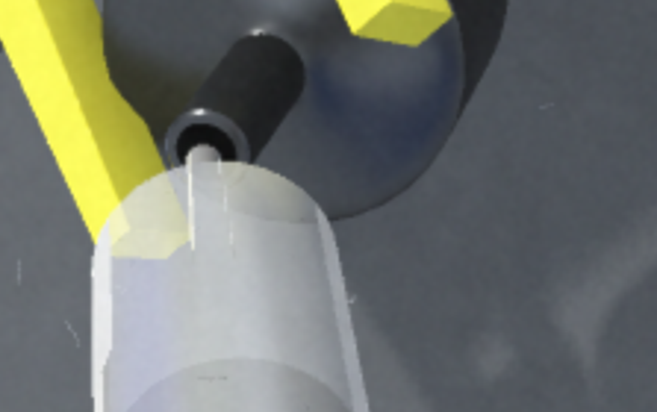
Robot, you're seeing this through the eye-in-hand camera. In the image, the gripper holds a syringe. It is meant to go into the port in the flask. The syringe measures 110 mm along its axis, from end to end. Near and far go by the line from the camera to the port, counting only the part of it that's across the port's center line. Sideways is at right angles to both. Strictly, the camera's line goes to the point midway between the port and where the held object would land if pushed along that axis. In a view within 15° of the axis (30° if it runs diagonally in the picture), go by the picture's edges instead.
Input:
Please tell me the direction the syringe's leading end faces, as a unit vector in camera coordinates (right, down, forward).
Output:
[-0.01, -0.59, 0.80]
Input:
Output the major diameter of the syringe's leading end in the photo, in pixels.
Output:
33
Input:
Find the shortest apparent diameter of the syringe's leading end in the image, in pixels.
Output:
29
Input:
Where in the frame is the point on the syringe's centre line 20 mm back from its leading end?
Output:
(213, 256)
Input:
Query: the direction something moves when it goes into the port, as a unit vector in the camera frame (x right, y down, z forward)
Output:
[0.36, -0.55, 0.75]
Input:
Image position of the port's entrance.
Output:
(206, 152)
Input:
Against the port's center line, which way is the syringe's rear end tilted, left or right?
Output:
Right
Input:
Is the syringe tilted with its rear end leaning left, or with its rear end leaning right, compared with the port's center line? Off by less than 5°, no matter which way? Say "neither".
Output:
Right
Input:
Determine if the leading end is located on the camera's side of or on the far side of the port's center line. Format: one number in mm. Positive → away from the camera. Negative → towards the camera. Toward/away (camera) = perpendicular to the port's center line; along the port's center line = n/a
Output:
0
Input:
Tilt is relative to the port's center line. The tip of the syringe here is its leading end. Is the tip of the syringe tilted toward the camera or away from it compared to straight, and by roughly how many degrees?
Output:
Away from the camera, 12°
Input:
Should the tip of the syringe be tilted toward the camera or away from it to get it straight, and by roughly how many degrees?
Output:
Toward the camera, 12°
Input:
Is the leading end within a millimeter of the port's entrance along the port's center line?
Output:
Yes
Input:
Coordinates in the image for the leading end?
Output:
(203, 159)
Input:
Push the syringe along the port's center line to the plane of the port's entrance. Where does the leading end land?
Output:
(205, 156)
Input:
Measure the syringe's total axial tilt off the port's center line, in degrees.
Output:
22
